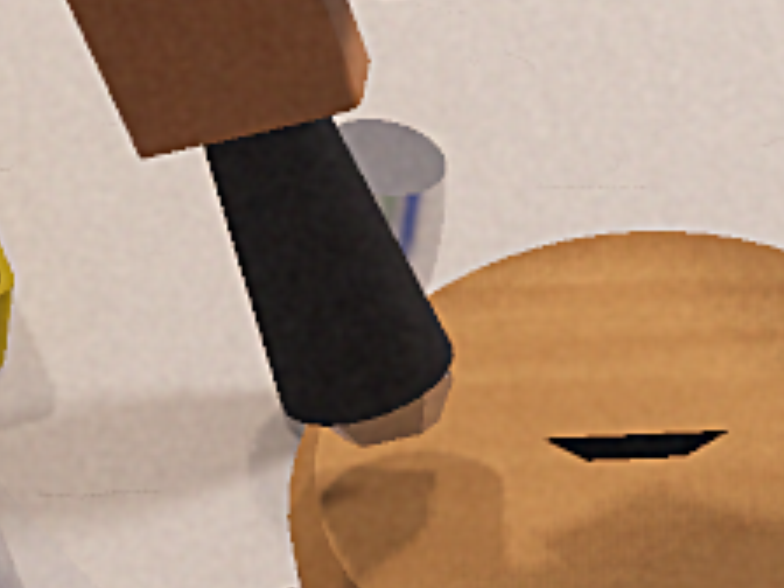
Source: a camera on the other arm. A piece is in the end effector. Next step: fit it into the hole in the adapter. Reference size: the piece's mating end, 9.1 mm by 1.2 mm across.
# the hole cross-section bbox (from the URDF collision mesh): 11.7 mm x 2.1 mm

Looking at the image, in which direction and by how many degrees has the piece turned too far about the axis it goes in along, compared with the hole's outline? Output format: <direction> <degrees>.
counterclockwise 4

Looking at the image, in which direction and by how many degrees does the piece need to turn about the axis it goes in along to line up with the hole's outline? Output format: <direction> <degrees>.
clockwise 4

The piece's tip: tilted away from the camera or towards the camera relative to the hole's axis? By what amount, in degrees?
Away, 1°

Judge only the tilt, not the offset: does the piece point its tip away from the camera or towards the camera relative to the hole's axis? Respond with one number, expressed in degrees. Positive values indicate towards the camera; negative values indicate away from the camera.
-1
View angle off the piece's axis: 50°
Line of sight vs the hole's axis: 47°

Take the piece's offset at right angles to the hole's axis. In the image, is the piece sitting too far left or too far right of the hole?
Left

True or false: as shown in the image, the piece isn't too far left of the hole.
False
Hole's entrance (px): (636, 446)

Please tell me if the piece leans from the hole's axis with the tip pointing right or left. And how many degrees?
Right, 10°

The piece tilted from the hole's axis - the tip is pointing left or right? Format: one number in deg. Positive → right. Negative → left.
10
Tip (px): (392, 436)
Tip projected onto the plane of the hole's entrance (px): (397, 462)
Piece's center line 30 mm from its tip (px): (217, 11)
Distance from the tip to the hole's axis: 14.6 mm
